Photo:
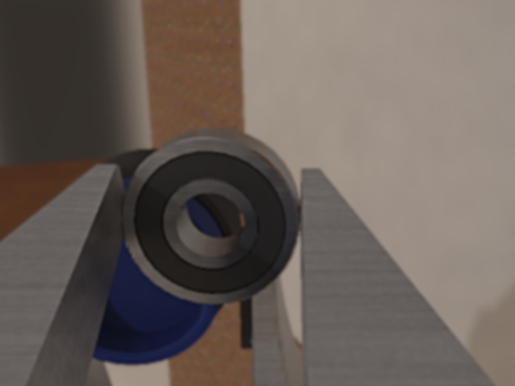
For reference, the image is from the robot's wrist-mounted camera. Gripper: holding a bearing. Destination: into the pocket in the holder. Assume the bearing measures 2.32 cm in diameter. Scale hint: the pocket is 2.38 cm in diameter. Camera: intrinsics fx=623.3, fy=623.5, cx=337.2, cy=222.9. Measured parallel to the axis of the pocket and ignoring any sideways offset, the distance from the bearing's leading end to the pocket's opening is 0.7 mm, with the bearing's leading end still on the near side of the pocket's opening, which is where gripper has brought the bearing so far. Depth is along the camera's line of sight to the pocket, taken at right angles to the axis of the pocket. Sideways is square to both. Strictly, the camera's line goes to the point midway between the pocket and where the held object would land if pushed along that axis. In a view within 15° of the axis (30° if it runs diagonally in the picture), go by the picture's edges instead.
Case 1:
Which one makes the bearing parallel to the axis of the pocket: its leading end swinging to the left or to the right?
left
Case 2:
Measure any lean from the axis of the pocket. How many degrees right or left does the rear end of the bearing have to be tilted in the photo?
2° right.
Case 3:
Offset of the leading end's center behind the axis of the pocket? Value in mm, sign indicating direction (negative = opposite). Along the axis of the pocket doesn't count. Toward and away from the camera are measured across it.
-16.6
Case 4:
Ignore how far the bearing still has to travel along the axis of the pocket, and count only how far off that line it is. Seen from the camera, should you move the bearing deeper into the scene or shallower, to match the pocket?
Deeper
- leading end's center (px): (218, 208)
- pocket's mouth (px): (127, 283)
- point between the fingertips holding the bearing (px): (213, 189)
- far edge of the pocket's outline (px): (96, 347)
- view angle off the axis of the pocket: 27 deg
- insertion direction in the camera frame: [-0.08, -0.32, 0.95]
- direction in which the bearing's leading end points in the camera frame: [-0.04, -0.32, 0.95]
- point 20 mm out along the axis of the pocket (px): (85, 353)
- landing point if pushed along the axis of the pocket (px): (219, 207)
